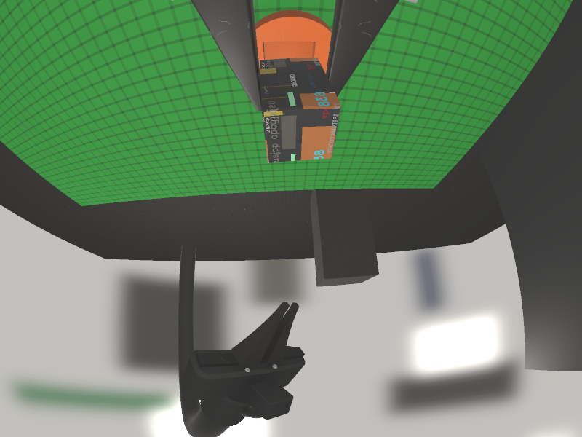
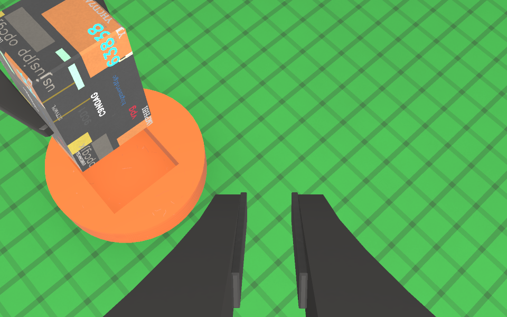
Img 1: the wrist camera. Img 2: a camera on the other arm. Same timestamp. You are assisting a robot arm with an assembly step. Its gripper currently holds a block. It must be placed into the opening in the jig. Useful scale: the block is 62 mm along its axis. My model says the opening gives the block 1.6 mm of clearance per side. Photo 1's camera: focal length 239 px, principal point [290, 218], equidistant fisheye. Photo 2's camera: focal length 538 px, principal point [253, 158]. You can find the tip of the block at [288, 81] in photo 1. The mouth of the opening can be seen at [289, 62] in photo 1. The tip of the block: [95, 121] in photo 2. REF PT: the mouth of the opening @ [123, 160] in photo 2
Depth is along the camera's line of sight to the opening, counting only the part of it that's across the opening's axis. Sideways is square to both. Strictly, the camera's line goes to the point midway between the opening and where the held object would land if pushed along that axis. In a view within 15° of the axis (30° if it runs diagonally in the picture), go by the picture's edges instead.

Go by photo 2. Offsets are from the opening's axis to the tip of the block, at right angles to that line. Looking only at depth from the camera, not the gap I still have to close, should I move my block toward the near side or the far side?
Toward the near side.

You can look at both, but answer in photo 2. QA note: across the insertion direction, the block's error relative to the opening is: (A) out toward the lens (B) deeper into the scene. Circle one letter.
B

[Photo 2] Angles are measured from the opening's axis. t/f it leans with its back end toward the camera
false

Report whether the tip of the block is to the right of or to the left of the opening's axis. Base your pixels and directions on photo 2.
left

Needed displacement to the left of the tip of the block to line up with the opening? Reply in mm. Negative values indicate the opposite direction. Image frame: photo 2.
-2.8

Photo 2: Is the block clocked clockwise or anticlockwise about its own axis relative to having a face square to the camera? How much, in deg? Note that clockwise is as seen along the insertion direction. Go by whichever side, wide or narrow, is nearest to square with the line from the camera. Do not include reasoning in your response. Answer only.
anticlockwise, 14°
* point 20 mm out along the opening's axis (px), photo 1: [290, 74]
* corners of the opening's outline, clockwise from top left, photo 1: [262, 41], [315, 41], [311, 81], [265, 81]
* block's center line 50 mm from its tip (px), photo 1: [298, 122]
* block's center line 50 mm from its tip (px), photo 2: [61, 48]
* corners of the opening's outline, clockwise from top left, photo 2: [67, 157], [131, 110], [179, 163], [114, 214]
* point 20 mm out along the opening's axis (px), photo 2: [114, 144]
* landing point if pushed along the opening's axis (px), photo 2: [114, 155]
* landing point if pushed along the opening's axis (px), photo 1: [286, 56]

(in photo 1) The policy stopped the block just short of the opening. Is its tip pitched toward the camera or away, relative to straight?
Its tip is pitched away from the camera.

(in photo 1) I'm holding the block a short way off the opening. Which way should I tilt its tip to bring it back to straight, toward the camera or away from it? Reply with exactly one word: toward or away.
toward

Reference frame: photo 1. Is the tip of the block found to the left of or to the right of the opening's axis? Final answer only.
left
